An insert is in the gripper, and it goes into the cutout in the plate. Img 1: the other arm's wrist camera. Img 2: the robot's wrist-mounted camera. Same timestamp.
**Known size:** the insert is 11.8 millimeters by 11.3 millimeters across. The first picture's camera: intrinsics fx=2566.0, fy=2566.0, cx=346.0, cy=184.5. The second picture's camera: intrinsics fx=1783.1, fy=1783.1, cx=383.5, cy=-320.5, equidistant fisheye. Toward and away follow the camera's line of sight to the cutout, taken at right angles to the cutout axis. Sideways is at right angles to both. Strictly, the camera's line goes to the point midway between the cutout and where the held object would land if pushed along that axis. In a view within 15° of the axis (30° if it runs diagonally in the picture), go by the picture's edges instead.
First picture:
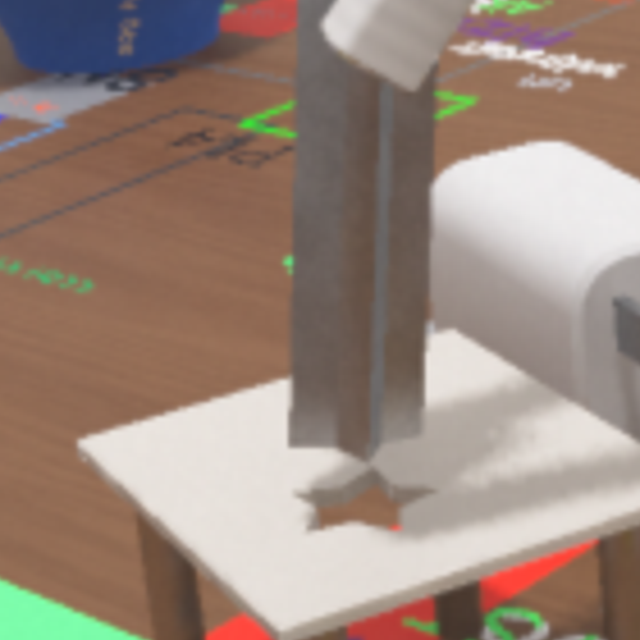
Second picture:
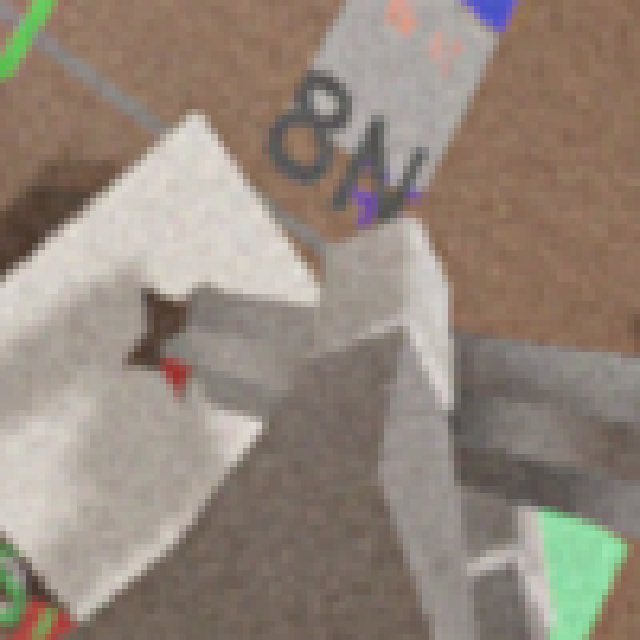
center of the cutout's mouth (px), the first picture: (361, 502)
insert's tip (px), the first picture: (350, 432)
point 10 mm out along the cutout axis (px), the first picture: (348, 397)
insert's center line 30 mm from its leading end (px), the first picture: (360, 102)
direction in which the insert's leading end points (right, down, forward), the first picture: [-0.03, 0.93, 0.36]
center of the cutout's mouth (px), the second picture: (180, 337)
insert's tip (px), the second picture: (218, 341)
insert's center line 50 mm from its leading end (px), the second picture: (507, 410)
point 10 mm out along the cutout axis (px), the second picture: (234, 348)
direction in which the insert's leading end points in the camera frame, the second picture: [-0.48, 0.23, 0.85]
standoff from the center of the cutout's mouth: 7 mm
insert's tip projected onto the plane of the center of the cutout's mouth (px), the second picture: (181, 333)
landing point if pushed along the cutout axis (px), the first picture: (359, 504)
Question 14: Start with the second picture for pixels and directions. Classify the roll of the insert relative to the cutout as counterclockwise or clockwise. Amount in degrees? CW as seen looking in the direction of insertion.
clockwise, 13 degrees
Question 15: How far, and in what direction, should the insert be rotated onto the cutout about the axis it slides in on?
13 degrees counterclockwise
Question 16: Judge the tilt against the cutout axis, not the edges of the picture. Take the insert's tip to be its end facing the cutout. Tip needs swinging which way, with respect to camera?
Toward the camera.
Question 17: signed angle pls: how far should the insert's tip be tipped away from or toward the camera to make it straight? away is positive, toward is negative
-8°
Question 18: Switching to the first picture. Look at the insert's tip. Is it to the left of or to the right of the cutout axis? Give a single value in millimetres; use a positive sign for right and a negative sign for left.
0
